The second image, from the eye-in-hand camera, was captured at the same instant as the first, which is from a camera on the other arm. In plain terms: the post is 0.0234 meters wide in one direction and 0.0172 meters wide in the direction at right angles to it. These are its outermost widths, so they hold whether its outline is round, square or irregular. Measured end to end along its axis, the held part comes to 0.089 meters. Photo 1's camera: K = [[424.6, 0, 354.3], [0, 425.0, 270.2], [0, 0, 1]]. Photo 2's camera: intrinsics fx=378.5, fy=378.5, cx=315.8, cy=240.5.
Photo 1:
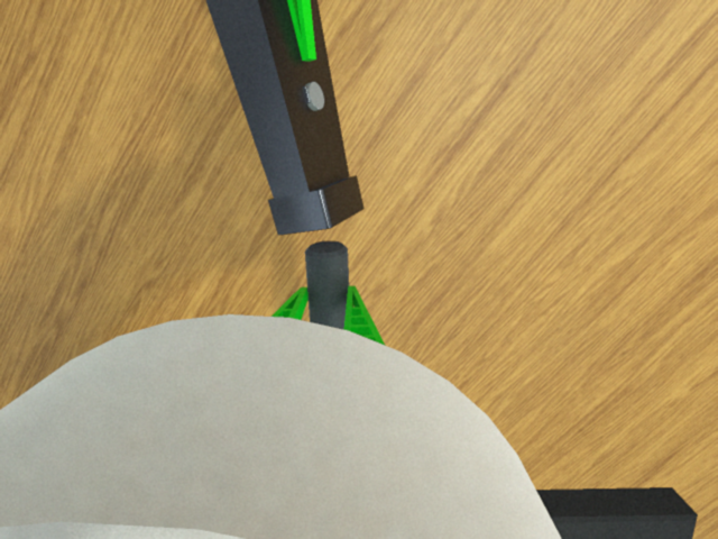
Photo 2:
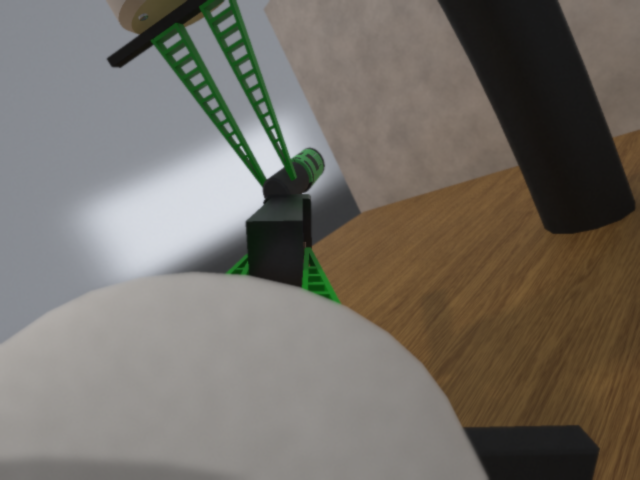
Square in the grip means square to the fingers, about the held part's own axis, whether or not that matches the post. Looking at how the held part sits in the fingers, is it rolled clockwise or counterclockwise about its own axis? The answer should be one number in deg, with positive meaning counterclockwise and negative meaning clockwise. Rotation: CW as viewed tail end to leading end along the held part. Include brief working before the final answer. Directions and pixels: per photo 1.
Across its leading end, its midline runs from [297, 225] to [349, 217]
Square in the fingers, that would run from [297, 225] to [349, 217]
So it's rolled about 0°
So: 0
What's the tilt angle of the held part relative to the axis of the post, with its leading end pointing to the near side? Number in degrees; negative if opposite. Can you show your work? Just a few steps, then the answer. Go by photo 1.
If it were straight, the held part would be seen about 79° from end-on
It's seen about 81° from end-on
Its tail end leans 81 - 79 = 2° to the far side, so its leading end points to the near side
So: 2
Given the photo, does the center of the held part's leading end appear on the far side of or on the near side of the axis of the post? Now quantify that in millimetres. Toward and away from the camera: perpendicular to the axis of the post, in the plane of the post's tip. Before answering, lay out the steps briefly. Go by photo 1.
Photo 1: leading end at [322, 221], post at [326, 246]
Photo 2: leading end at [289, 221], post at [276, 196]
Let g be the gap along the axis, d the offset away from photo 1's camera, and s the offset to the right in photo 1
s ≈ -0.9 mm
In photo 1 it looks 10.7 mm out along the axis: 0.97 g + 0.24 d = 10.7
In photo 2 it looks 16.5 mm across the axis (down is positive): 0.98 d - 0.19 s = 16.5
Solving: g = 6.9 mm, d = 16.7 mm
So: Far side, 16.7 mm
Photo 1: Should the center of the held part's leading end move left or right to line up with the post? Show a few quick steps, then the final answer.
Leading end at [322, 221], post at [326, 246]
Gap along the axis ≈ 6.9 mm
Pushed straight on, it lands at [323, 237]
Its miss has a component of 2.2 px left
Scale that way ≈ 2.39 px/mm
Offset = 2.2 / 2.39 = 0.9 mm
So: Right
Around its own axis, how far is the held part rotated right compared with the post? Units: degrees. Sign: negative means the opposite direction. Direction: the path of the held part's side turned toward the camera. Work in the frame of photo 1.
-26
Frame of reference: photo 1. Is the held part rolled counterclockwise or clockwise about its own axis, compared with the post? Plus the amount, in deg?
Clockwise, 26 deg
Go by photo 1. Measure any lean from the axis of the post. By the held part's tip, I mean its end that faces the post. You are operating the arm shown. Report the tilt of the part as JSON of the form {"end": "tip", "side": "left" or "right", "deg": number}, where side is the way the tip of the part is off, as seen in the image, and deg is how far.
{"end": "tip", "side": "right", "deg": 11}
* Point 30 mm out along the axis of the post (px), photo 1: [322, 169]
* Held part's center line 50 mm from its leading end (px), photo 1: [291, 100]
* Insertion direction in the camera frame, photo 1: [0.03, 0.95, 0.30]
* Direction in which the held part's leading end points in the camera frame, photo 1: [0.23, 0.93, 0.29]
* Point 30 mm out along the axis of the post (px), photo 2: [262, 209]
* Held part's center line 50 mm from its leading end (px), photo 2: [283, 244]
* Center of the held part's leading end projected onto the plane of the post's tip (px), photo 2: [292, 217]
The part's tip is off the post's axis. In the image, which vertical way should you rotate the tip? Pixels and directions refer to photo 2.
Up
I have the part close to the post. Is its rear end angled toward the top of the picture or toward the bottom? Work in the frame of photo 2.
Top
